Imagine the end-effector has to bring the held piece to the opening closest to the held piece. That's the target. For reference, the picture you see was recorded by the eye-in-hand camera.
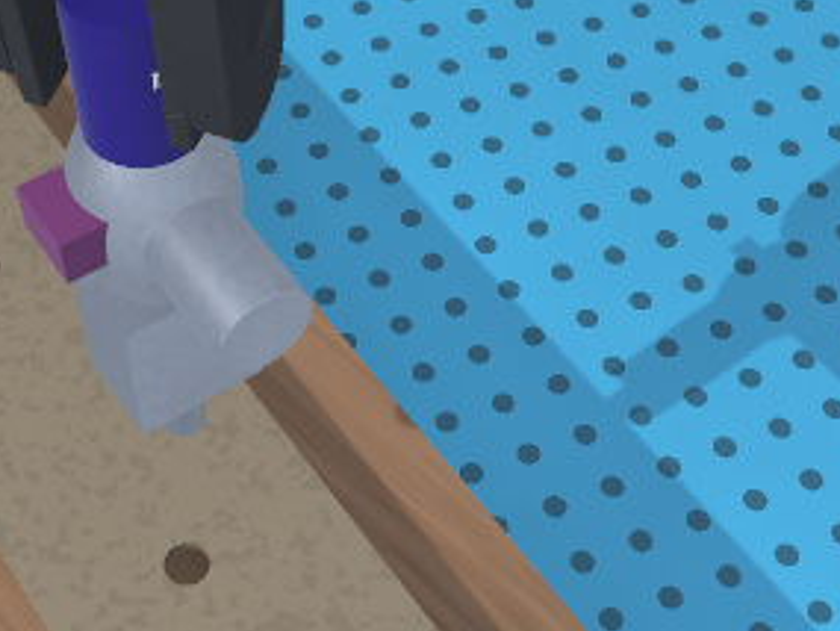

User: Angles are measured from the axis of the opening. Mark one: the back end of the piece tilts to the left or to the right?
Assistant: right
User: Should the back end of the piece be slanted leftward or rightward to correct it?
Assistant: It should be slanted leftward.
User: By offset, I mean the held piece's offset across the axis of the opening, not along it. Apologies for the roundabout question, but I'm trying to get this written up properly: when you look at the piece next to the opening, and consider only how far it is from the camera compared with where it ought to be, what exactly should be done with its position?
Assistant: Move it closer to the camera
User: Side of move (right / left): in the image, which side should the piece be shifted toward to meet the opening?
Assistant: Left
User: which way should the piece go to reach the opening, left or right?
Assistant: left
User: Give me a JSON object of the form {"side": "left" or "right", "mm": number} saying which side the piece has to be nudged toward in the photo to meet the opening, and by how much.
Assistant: {"side": "left", "mm": 3.3}
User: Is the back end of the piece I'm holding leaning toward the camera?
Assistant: No.
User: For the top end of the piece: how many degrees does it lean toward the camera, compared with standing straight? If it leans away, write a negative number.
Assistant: -3°
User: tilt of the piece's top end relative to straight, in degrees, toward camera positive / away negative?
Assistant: -3°
